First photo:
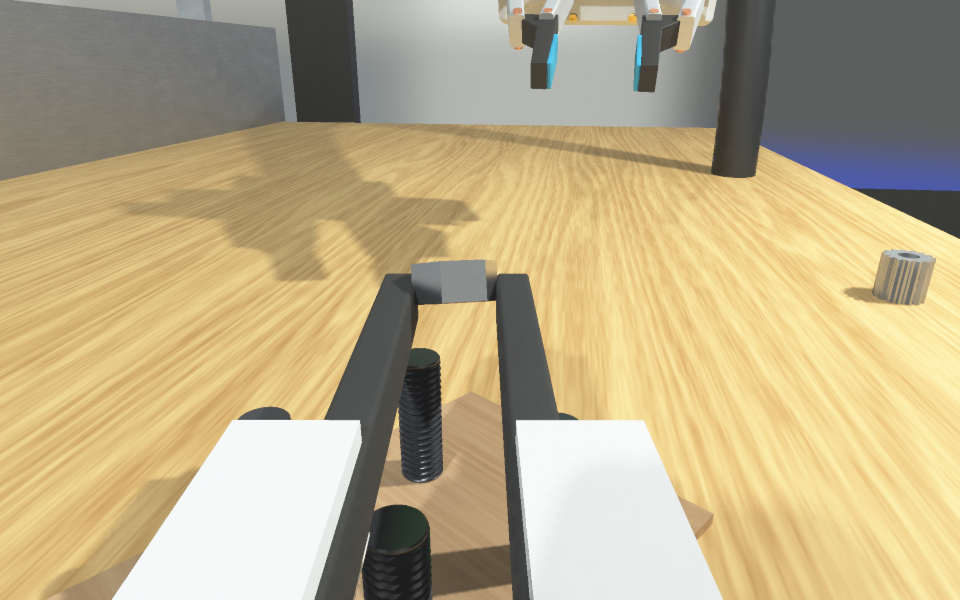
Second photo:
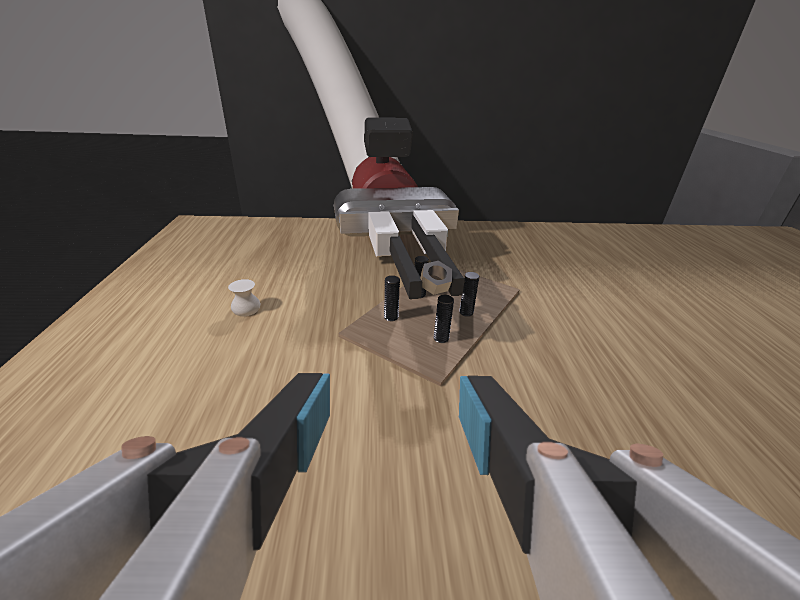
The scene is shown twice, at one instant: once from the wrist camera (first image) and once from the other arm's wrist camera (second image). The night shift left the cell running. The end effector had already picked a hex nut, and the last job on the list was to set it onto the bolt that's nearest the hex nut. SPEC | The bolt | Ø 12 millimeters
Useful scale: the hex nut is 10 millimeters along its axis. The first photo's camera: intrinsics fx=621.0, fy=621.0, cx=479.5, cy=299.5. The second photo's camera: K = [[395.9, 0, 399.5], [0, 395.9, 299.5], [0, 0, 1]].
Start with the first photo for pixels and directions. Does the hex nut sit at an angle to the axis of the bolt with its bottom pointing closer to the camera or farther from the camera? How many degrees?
21° closer
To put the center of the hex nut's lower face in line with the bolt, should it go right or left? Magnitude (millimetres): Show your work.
Bottom at (456, 302), bolt at (417, 356)
Gap along the axis ≈ 14.6 mm
Pushed straight on, it lands at (457, 354)
Its miss has a component of 39.4 px right
Scale that way ≈ 3.84 px/mm
Offset = 39.4 / 3.84 = 10.3 mm
Final answer: 10.3 mm left
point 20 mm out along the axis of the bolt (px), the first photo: (415, 284)
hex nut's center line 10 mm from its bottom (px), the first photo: (454, 263)
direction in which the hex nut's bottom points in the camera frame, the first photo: [0.05, 1.00, 0.01]
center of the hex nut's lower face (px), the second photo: (434, 282)
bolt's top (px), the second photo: (446, 298)
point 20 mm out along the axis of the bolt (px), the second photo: (448, 273)
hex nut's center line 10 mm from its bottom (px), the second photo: (437, 272)
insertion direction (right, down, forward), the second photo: [-0.04, 0.84, 0.54]
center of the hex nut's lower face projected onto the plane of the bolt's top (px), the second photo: (432, 300)
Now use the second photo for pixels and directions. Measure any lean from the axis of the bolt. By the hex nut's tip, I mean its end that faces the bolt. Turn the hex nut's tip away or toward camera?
toward
